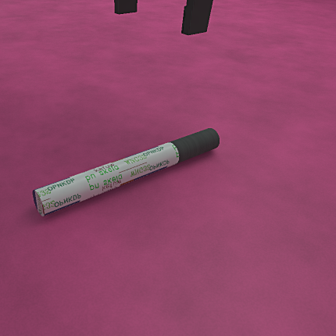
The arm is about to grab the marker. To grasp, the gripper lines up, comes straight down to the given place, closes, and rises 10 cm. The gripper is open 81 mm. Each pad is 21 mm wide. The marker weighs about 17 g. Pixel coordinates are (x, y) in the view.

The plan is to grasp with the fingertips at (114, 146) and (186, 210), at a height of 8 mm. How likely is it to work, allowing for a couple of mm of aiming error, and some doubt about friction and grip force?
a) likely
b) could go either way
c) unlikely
a
